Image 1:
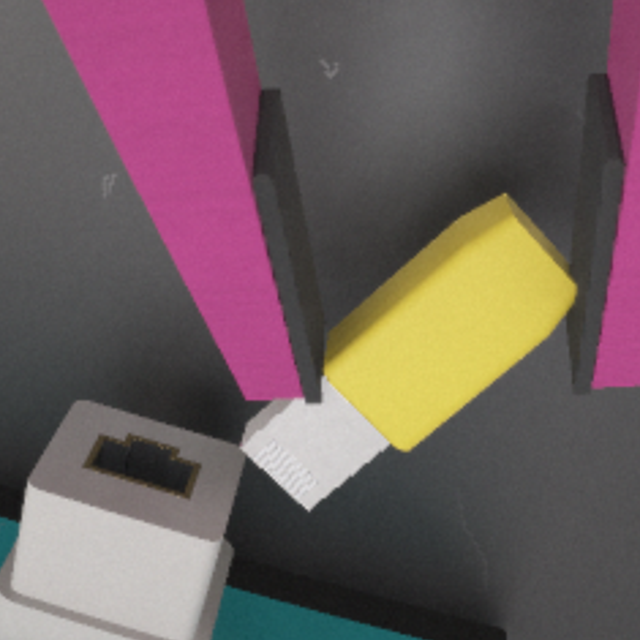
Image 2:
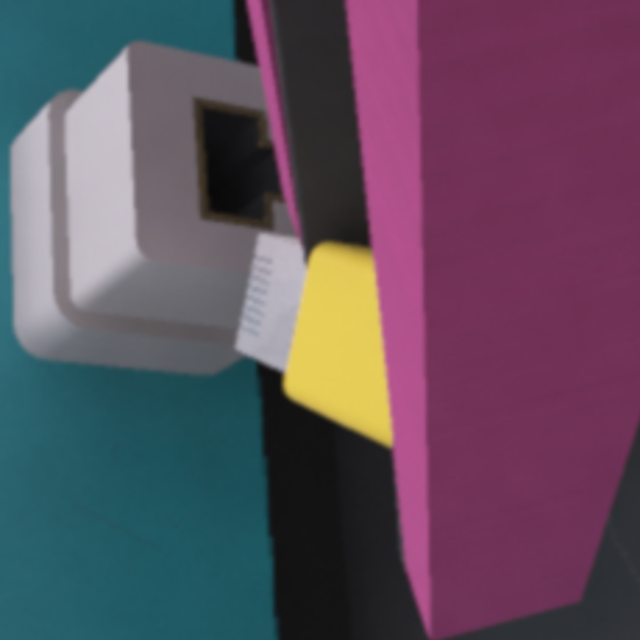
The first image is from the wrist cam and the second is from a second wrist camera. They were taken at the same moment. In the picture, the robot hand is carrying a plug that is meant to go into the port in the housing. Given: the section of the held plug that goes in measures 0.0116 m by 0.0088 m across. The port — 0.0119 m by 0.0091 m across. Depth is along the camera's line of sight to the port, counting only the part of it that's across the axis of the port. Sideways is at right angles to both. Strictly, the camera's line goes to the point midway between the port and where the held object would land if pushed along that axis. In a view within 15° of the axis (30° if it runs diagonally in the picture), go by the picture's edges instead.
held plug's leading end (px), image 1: (275, 467)
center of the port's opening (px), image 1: (143, 465)
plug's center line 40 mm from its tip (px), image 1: (524, 256)
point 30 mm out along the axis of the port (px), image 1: (197, 246)
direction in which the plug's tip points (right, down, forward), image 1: [-0.72, 0.63, 0.28]
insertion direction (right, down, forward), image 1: [-0.28, 0.87, 0.39]
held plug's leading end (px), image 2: (274, 294)
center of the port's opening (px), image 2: (233, 163)
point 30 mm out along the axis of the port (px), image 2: (398, 30)
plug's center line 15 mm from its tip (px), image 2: (357, 326)
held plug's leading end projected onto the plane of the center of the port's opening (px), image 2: (251, 309)
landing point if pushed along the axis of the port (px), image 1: (266, 498)

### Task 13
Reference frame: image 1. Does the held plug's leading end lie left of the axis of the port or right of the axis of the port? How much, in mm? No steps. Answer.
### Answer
right, 16 mm

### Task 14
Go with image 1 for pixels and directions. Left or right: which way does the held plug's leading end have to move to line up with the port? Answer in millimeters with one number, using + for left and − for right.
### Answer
+16

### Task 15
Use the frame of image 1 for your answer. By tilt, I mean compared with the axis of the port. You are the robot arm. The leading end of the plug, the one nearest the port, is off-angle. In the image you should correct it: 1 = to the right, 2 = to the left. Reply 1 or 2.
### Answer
1

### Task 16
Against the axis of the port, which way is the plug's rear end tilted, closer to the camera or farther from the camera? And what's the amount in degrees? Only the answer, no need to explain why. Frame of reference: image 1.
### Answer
farther, 1 degree
